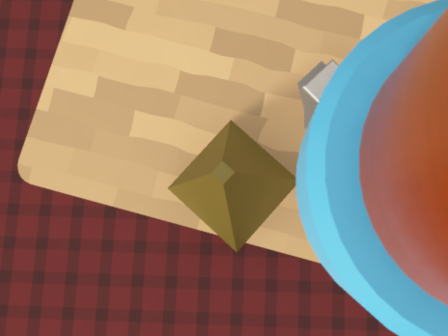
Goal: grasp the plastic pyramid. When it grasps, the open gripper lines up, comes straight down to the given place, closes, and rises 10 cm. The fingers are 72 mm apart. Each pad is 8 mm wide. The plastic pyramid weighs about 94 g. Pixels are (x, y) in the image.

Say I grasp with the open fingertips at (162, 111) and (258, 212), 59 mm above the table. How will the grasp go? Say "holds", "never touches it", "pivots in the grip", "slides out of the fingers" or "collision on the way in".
holds
